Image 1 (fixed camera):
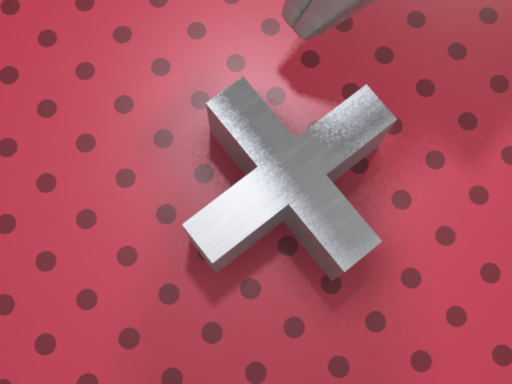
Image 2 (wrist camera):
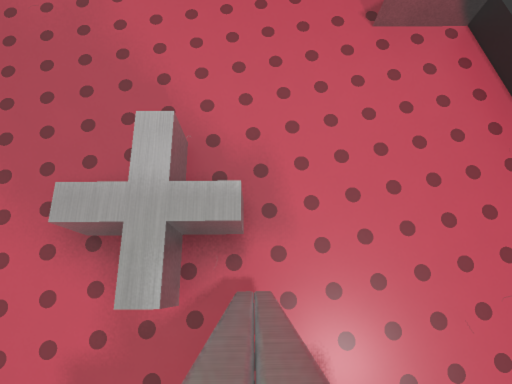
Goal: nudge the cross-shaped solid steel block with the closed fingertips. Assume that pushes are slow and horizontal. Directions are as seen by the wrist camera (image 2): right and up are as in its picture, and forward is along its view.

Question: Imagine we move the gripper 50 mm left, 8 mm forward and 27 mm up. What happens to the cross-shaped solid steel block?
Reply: It slides, and turns clockwise by about 35° (seen from above).

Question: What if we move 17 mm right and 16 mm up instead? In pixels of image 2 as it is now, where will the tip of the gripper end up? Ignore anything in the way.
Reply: (300, 257)

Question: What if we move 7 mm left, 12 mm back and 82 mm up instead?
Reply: (232, 61)

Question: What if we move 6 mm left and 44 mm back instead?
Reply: (226, 367)

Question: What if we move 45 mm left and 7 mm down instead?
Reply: (130, 320)

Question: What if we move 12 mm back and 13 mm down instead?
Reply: (253, 351)
